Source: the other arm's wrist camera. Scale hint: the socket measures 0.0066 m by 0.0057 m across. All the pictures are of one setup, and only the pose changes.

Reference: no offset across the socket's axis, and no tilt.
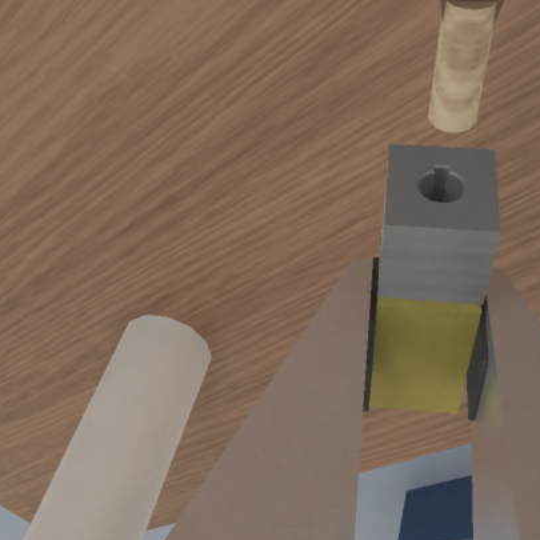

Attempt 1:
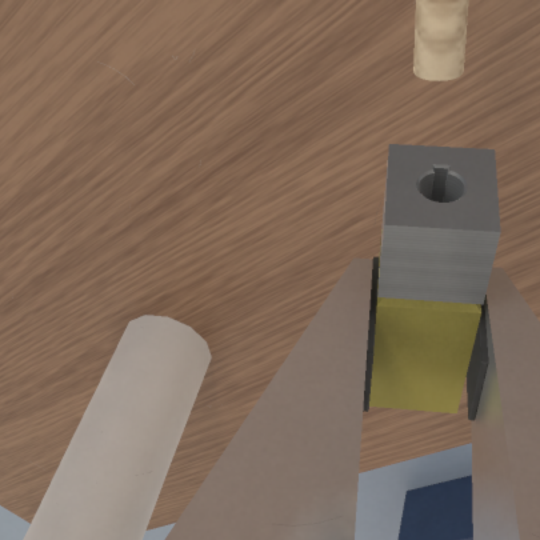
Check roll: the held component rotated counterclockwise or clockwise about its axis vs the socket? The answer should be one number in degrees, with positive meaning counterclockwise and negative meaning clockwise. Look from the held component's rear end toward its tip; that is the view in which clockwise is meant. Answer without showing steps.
0
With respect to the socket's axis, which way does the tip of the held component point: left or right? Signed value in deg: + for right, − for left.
5

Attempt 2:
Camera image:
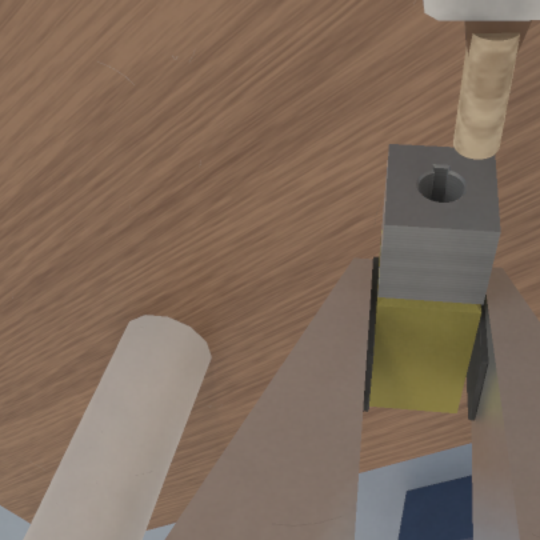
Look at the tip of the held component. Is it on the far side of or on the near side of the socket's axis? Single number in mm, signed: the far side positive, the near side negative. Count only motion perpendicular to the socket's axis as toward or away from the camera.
0.9
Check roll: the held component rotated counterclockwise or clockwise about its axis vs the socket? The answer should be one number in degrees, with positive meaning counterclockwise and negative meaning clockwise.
5
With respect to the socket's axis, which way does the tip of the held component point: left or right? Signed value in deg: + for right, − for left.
1

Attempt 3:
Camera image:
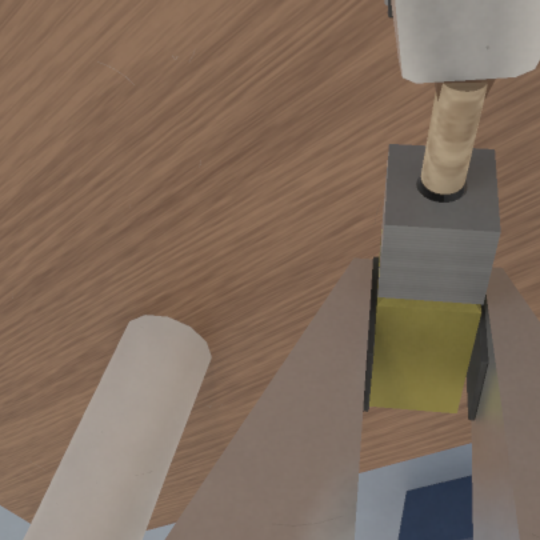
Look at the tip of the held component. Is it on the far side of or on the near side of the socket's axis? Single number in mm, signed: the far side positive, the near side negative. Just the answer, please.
-0.1
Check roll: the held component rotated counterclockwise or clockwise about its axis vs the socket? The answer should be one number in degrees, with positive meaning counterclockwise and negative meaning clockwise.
9
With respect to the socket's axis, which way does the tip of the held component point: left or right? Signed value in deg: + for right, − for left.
-2

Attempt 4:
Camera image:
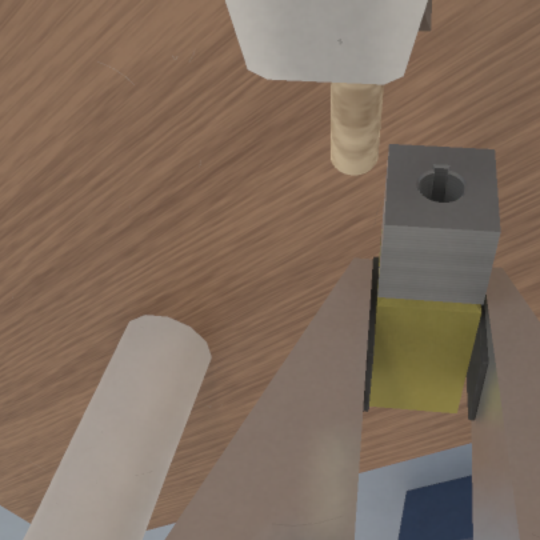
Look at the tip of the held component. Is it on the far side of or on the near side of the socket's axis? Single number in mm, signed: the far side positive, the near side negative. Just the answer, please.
-5.6
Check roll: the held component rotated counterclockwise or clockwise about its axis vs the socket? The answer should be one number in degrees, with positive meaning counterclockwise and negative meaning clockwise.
0
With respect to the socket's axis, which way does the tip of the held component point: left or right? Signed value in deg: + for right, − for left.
-1

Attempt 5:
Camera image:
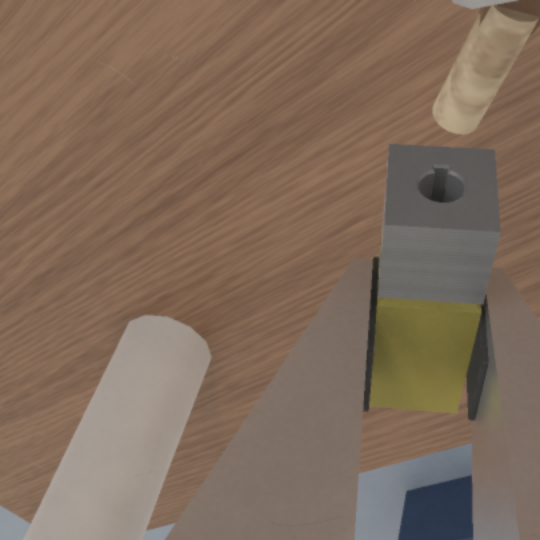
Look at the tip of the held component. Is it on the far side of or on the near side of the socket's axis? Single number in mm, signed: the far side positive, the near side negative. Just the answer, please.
-2.1
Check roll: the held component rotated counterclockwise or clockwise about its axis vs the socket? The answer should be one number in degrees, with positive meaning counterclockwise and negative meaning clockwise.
3
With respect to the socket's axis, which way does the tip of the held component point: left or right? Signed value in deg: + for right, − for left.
-16
